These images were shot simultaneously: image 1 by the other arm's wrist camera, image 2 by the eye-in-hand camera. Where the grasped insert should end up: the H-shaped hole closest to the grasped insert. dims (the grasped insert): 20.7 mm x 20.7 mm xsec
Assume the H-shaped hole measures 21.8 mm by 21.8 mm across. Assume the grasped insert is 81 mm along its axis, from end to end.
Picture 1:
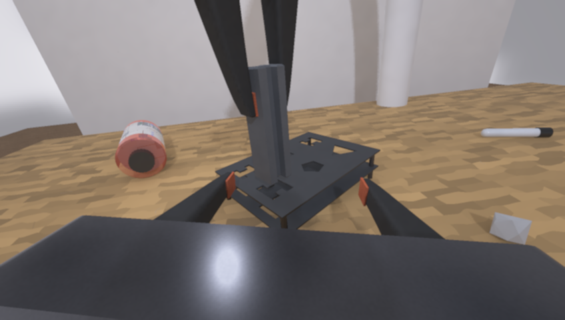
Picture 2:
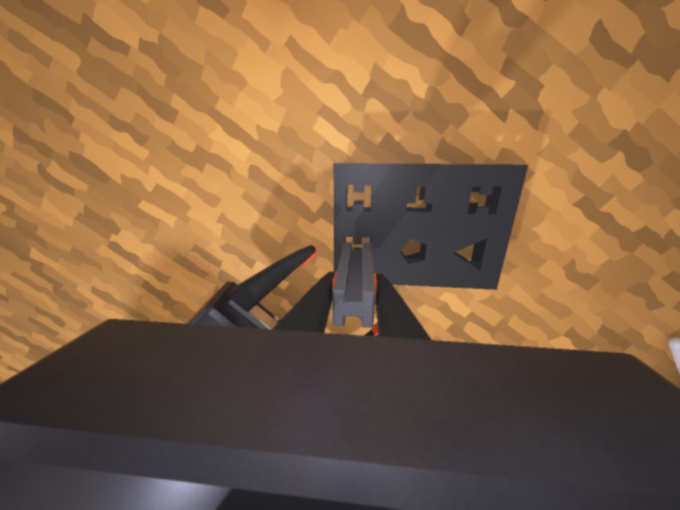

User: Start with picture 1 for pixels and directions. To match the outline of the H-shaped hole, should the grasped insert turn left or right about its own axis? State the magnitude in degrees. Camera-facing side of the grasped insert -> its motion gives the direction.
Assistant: 0°

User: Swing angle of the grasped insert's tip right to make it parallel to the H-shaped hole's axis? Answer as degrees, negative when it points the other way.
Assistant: 1
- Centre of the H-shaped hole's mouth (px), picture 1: x=274, y=187
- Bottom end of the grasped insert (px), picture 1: x=273, y=176
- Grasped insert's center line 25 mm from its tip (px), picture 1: x=270, y=147
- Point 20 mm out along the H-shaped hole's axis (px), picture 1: x=272, y=166
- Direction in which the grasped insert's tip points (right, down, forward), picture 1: [0.08, 0.90, 0.44]
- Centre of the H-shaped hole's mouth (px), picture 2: x=357, y=249
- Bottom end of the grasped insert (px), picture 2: x=356, y=254
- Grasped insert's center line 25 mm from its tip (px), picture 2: x=356, y=266
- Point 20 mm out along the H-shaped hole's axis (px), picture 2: x=356, y=258
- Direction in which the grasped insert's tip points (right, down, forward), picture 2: [0.08, -0.34, 0.93]
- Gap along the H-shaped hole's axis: 10.8 mm
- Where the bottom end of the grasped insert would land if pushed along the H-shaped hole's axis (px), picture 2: x=357, y=249
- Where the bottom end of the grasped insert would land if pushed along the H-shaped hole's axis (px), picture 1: x=274, y=187
